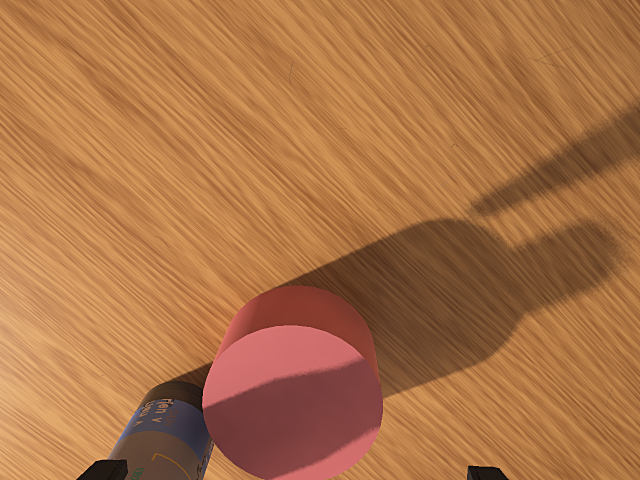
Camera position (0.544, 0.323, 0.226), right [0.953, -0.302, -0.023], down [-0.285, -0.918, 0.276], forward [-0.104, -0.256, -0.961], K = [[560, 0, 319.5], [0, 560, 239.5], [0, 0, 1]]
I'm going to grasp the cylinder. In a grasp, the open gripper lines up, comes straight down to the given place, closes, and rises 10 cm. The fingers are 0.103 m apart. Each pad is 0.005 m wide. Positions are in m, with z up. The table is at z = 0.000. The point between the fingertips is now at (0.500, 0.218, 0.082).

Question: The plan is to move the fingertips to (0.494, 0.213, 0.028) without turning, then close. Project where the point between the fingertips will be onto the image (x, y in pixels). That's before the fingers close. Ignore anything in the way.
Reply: (293, 390)

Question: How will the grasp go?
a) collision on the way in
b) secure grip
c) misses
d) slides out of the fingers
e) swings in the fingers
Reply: b

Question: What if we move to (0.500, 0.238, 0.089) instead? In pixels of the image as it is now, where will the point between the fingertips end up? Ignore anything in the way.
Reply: (271, 428)
